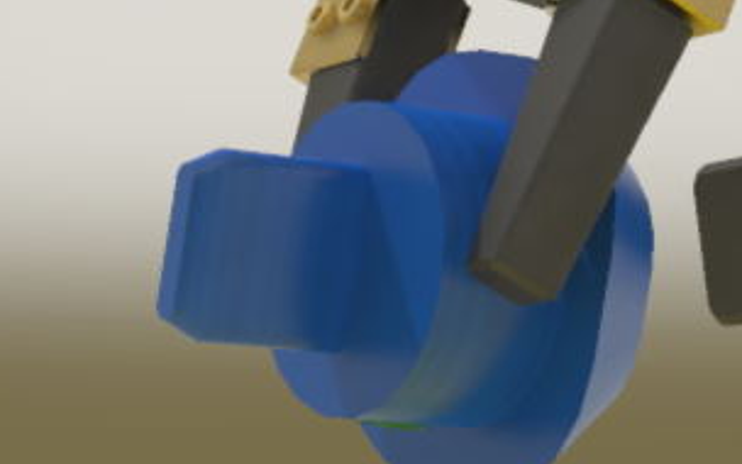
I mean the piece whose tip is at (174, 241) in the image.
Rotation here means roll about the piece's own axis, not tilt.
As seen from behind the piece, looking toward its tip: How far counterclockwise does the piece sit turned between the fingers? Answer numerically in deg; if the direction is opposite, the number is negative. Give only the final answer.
+15.1
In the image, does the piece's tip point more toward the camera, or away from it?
Toward
